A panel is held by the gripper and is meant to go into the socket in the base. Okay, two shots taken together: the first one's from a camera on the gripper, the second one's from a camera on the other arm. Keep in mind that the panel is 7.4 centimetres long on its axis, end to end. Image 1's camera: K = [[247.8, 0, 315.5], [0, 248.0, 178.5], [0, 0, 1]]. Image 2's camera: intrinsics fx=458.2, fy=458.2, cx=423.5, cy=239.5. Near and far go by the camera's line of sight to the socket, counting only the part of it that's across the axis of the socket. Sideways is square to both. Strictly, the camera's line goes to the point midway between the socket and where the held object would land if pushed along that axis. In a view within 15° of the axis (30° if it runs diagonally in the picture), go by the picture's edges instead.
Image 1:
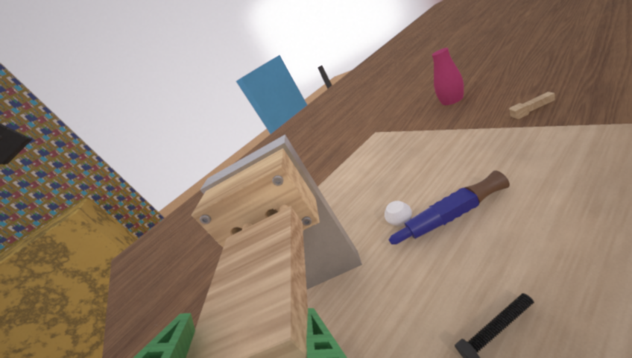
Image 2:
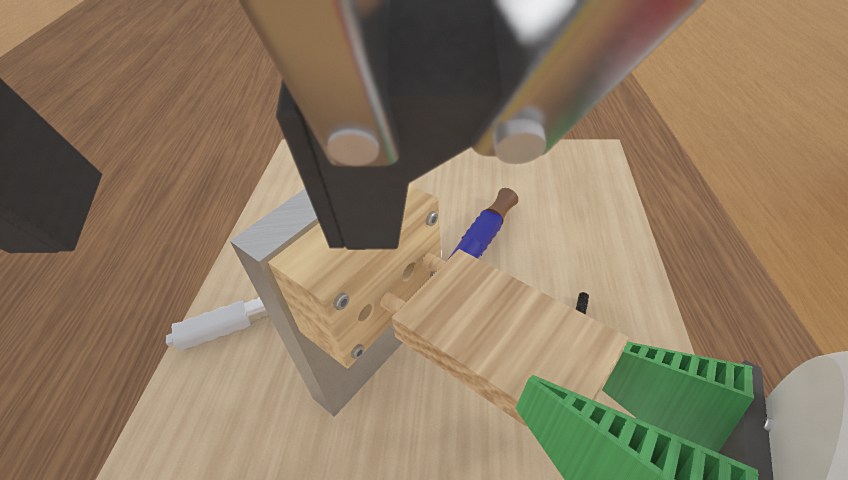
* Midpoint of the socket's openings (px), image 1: (254, 223)
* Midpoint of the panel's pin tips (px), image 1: (266, 217)
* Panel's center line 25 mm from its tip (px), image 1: (261, 250)
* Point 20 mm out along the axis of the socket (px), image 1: (249, 249)
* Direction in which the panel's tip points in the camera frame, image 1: [-0.09, -0.45, 0.89]
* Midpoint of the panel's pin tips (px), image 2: (405, 277)
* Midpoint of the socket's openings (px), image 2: (388, 292)
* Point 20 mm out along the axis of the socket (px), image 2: (432, 319)
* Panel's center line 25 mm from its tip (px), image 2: (461, 311)
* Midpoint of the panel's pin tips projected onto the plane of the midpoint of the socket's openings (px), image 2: (403, 276)
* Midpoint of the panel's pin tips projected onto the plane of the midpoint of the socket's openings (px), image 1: (266, 216)
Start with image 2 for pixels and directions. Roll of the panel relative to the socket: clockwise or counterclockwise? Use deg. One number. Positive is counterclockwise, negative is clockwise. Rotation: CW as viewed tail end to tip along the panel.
-0.7
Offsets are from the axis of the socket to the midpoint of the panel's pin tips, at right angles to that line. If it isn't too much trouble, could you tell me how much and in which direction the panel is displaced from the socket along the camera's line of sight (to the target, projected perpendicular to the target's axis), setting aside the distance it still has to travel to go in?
3 mm away from the camera
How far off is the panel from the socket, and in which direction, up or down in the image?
8 mm up
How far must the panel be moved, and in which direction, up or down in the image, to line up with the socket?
8 mm down
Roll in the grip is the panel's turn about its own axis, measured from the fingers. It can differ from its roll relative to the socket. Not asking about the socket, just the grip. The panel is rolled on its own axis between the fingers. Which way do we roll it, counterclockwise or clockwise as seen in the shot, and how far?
Clockwise, 31.0°
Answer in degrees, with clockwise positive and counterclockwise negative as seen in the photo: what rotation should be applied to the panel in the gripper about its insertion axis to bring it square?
+31.0°
